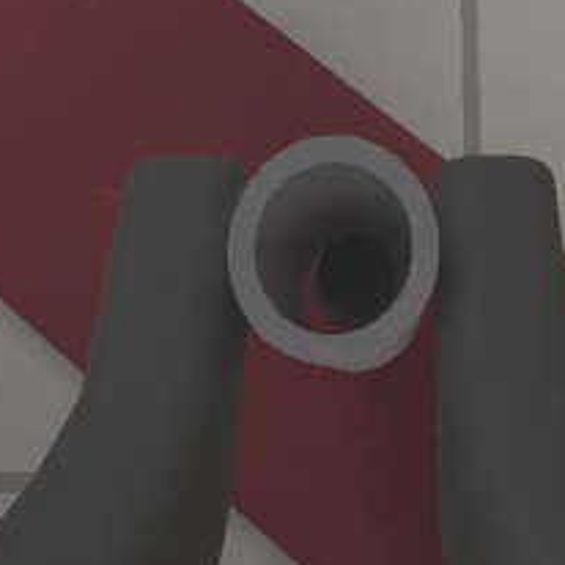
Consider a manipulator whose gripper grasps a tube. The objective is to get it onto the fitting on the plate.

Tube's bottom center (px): (355, 292)
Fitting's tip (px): (356, 274)
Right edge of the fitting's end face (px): (395, 274)
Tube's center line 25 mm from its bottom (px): (346, 274)
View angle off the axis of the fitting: 3.6°

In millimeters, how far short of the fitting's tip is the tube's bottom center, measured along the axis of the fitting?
Unclear from nearly end-on: roughly 0 to 9 mm. A look from the side would settle it.
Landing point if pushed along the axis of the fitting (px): (355, 292)

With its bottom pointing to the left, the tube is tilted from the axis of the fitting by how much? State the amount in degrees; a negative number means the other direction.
0.0

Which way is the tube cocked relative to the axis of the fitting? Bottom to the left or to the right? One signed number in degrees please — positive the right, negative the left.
0.0

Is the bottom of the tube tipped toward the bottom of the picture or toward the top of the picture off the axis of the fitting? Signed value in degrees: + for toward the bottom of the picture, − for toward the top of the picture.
0.0

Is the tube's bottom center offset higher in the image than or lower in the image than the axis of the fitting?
Lower

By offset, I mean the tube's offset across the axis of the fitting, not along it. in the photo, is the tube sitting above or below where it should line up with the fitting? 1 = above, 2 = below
2
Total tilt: 0.0°
